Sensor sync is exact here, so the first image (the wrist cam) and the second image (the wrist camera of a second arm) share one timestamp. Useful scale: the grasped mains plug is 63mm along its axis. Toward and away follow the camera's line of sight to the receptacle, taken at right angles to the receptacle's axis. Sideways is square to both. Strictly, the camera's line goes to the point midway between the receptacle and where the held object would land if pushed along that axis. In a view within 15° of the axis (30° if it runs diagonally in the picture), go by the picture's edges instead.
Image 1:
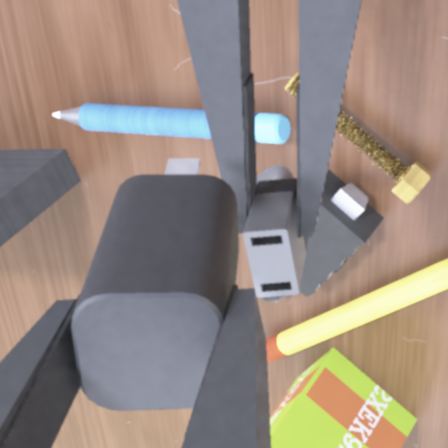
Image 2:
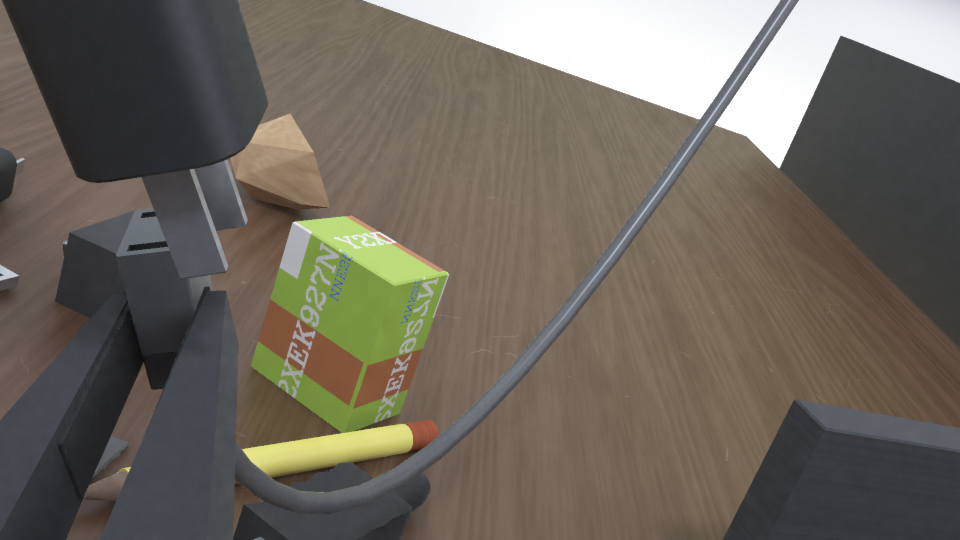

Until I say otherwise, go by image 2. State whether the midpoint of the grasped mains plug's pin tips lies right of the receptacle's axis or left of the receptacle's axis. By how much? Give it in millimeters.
right, 8 mm
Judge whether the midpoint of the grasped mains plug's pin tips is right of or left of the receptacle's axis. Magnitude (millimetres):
right, 8 mm
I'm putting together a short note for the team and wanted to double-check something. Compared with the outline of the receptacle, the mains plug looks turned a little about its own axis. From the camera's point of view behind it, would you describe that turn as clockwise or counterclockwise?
Clockwise
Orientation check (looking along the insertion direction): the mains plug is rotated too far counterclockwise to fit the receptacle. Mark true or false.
False
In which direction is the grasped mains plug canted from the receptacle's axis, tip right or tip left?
right
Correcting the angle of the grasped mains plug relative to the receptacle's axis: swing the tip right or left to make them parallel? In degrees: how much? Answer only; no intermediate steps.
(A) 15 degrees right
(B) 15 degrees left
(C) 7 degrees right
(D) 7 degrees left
D
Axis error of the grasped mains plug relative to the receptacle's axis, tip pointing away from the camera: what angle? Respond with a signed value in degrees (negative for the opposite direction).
1
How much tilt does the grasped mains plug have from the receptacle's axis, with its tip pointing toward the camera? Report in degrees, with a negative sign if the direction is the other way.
-1
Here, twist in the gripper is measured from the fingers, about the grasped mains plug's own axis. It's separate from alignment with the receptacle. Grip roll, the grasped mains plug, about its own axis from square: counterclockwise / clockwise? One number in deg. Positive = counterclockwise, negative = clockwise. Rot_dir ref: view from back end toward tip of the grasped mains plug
-8
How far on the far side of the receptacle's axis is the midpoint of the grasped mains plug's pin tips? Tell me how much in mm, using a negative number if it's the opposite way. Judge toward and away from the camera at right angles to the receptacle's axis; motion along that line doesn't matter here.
-27
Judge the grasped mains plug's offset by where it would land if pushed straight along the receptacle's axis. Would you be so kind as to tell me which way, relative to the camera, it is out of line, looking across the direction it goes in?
Toward the camera
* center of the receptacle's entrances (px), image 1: (271, 264)
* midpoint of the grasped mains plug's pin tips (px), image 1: (186, 188)
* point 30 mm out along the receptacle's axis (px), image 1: (253, 343)
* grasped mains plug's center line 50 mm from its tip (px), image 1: (160, 312)
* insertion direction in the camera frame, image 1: [-0.04, -0.54, 0.84]
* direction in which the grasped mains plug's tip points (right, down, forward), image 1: [-0.15, -0.49, 0.86]
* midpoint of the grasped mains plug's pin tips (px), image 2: (216, 250)
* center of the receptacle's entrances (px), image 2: (157, 228)
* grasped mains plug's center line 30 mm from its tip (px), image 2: (142, 43)
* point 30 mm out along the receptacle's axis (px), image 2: (113, 46)
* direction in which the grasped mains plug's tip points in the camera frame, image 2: [0.17, 0.84, 0.51]
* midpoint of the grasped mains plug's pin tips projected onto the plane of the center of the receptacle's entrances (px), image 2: (224, 290)
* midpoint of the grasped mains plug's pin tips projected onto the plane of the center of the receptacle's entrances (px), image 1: (192, 174)
